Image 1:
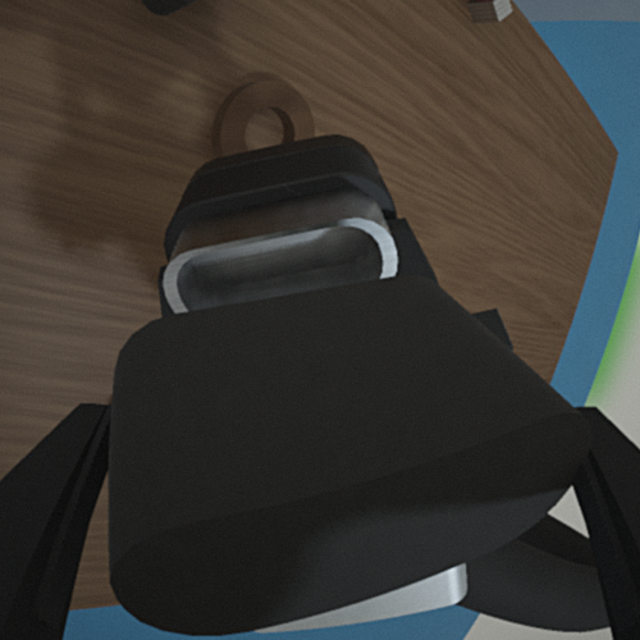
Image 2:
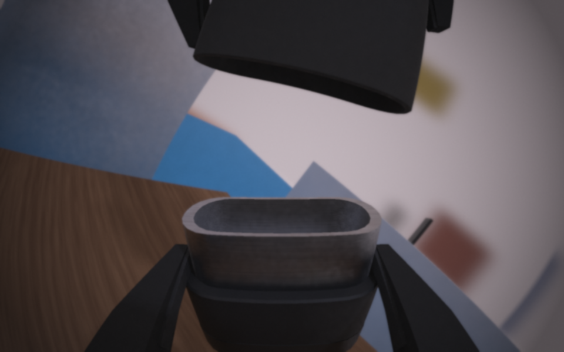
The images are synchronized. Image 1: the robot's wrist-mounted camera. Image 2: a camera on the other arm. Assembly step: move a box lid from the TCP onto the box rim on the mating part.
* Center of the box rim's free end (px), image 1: (278, 277)
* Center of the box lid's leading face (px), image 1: (295, 363)
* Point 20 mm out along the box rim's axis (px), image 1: (277, 339)
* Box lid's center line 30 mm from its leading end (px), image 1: (372, 522)
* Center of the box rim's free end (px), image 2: (282, 213)
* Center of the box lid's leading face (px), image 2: (298, 80)
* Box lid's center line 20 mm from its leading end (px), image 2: (318, 9)
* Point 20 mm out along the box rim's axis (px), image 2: (282, 131)
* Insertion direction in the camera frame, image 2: [0.00, 0.95, 0.30]
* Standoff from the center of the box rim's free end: 32 mm
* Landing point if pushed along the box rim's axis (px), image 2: (296, 206)
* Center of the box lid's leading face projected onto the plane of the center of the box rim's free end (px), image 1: (292, 257)
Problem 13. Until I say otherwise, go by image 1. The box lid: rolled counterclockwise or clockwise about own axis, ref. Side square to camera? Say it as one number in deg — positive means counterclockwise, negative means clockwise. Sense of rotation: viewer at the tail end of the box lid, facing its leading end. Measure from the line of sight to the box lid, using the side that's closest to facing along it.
-16
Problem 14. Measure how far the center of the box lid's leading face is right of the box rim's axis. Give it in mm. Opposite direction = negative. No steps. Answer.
+3
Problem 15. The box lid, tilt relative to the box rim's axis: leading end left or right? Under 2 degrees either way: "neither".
Left
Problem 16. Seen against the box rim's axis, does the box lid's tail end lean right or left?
Right
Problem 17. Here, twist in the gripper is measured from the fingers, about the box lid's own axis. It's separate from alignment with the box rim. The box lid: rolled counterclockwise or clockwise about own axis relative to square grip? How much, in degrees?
Counterclockwise, 1 degree
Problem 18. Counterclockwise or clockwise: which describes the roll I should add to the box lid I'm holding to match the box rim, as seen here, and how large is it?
Counterclockwise, 10°.
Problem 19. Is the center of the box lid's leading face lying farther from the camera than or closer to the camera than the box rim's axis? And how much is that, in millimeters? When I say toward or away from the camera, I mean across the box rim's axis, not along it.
Closer, 5 mm
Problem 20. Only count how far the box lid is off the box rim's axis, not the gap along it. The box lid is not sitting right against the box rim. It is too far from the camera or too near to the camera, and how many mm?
Too near to the camera, by 5 mm.
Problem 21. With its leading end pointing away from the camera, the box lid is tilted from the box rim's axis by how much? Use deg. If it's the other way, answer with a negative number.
+6
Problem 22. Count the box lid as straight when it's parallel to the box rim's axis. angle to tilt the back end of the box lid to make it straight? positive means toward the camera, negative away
-6°
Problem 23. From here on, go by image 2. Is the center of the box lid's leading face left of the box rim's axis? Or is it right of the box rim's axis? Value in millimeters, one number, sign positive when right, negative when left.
+4
